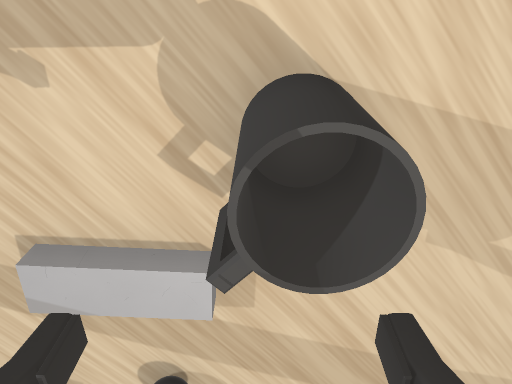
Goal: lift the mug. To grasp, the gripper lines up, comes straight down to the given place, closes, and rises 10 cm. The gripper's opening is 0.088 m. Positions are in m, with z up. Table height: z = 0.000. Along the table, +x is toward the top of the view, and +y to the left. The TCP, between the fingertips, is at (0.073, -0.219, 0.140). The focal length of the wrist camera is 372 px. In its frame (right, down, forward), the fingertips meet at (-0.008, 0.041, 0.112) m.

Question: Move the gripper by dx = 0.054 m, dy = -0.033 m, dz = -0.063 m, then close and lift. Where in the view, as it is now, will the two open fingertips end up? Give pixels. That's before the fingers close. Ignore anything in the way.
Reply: (208, 99) and (436, 97)

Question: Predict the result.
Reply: A finger catches its edge, and pushes it aside.

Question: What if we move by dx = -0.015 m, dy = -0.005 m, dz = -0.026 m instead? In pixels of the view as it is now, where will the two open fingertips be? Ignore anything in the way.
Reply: (135, 302) and (364, 302)

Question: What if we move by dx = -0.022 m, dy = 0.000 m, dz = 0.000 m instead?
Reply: (98, 375) and (366, 376)
